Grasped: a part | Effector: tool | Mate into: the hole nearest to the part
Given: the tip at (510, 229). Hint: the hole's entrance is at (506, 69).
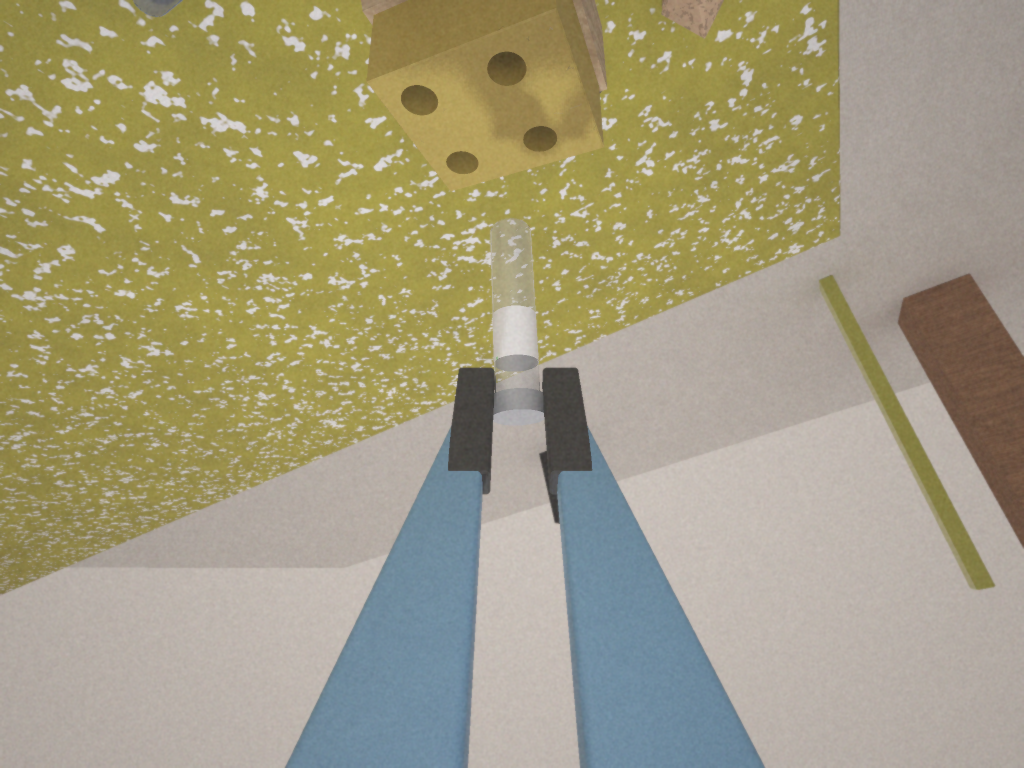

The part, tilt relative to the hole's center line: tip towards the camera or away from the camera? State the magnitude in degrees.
0.2° away

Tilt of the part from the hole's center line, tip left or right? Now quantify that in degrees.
1.8° left

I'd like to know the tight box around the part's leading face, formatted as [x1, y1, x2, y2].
[492, 218, 528, 240]

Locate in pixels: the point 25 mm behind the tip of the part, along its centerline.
(513, 304)

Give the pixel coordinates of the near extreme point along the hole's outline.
(506, 51)

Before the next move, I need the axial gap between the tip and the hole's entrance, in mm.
64

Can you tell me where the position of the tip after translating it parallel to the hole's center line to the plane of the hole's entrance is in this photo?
(509, 68)

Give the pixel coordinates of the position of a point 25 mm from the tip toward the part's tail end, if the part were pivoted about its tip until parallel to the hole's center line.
(510, 304)
